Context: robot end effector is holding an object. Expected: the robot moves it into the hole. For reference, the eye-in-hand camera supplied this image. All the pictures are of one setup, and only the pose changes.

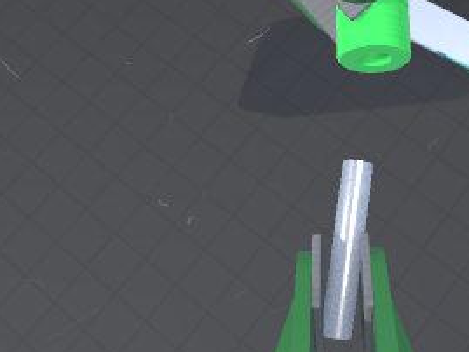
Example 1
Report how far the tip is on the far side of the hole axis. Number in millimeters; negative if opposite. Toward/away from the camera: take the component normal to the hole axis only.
-1.8
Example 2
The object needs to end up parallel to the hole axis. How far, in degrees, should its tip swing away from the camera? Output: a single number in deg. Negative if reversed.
1
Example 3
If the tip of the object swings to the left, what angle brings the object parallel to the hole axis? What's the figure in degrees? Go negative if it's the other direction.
9
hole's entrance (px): (374, 59)
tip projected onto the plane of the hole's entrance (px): (354, 57)
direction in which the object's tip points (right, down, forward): [0.12, -0.98, 0.15]

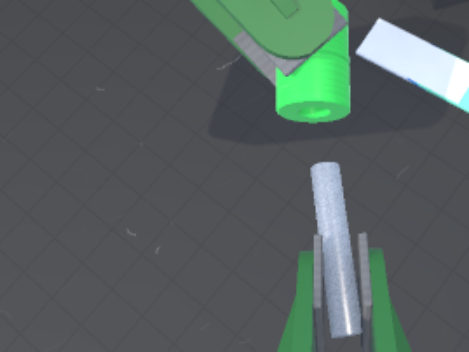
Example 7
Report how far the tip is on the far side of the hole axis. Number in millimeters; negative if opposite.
1.0
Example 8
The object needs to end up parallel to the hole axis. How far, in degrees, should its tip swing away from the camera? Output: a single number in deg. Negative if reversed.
-11
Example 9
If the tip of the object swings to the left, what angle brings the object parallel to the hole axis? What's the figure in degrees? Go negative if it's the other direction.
-6
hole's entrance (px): (313, 112)
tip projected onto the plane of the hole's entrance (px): (323, 113)
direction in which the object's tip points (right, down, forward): [-0.15, -0.93, 0.35]

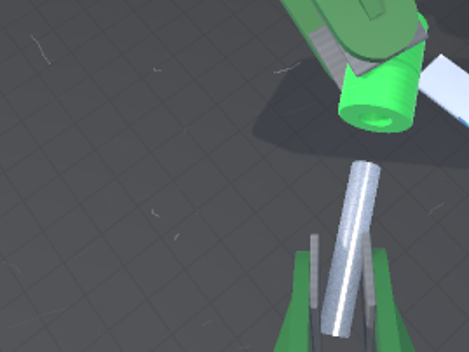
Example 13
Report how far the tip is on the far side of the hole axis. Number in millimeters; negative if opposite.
2.9
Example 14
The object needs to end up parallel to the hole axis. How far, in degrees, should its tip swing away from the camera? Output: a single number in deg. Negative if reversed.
-2
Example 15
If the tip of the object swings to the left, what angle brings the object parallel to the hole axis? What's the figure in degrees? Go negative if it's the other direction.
1
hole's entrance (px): (374, 119)
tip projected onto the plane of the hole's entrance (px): (373, 124)
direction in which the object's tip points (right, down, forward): [0.18, -0.94, 0.28]

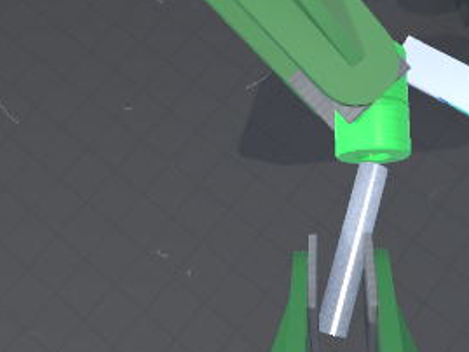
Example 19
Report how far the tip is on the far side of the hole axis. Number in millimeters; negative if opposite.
-0.1
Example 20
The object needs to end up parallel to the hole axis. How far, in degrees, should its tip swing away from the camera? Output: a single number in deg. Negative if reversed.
-7
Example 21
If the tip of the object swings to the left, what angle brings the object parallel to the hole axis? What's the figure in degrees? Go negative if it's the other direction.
16
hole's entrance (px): (373, 156)
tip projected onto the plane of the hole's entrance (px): (373, 156)
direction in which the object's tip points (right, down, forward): [0.24, -0.93, 0.28]

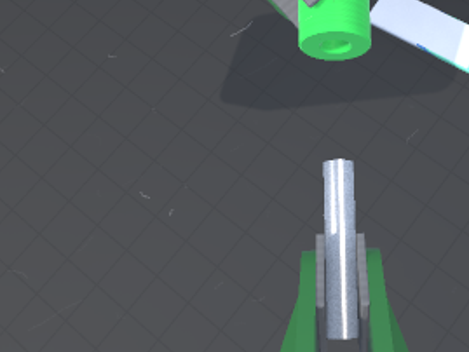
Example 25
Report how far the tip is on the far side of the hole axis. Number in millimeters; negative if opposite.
-3.1
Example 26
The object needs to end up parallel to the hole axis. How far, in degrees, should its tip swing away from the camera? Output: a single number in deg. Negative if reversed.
0
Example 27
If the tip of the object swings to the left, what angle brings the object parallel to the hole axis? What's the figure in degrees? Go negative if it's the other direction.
0
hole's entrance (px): (335, 46)
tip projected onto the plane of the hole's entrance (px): (335, 40)
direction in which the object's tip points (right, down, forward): [-0.03, -0.99, 0.17]

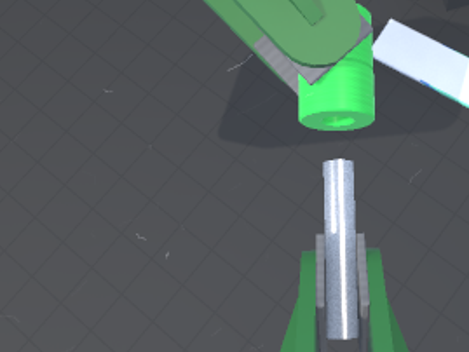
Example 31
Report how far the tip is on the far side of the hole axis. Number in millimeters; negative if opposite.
0.0
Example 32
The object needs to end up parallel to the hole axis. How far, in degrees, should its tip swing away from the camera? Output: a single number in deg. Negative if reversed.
0
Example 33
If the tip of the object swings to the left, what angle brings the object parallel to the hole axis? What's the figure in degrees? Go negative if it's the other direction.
0
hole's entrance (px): (337, 121)
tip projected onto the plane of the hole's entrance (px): (337, 121)
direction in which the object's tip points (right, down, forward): [-0.03, -0.99, 0.17]

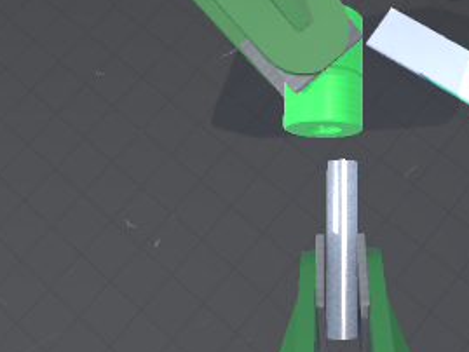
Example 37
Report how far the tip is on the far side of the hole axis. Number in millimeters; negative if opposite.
2.4
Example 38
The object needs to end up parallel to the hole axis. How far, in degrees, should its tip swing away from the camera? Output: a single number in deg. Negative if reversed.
0
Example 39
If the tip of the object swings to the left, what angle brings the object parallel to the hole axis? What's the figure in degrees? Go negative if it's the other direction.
0
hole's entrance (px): (323, 129)
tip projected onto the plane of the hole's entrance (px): (342, 132)
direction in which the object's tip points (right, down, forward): [0.00, -0.99, 0.13]

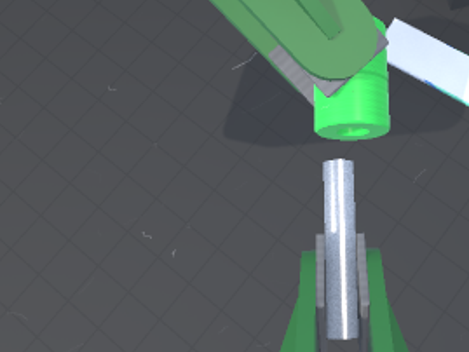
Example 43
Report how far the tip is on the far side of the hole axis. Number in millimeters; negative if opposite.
-2.3
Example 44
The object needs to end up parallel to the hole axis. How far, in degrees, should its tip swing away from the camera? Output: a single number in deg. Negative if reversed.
-1
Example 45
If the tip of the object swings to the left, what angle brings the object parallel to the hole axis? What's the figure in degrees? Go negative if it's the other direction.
0
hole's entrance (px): (352, 132)
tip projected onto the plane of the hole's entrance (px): (337, 129)
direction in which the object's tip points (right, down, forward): [-0.04, -0.99, 0.16]
